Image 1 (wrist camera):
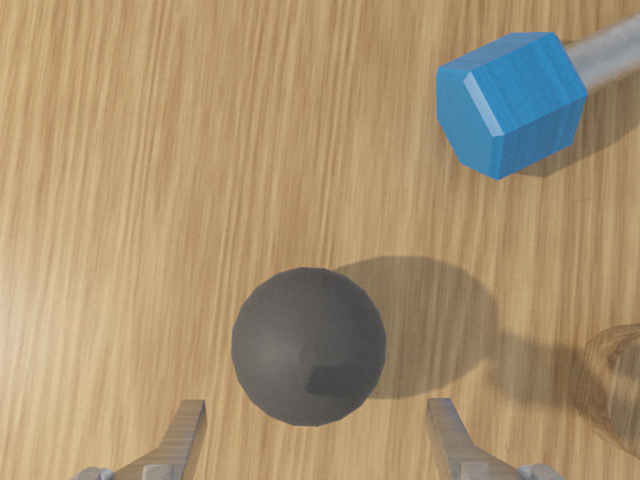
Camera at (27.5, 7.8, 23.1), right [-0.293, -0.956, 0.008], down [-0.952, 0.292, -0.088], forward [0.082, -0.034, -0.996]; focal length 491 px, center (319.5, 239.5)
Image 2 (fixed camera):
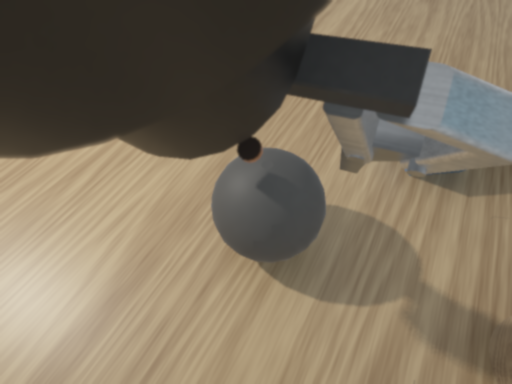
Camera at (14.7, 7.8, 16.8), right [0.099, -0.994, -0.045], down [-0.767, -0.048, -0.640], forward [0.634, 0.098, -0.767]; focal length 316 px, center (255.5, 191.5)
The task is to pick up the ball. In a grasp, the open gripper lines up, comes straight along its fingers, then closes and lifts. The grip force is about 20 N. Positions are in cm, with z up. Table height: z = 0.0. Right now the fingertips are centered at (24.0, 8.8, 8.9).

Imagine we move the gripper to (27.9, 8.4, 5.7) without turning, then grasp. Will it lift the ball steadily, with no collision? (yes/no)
no
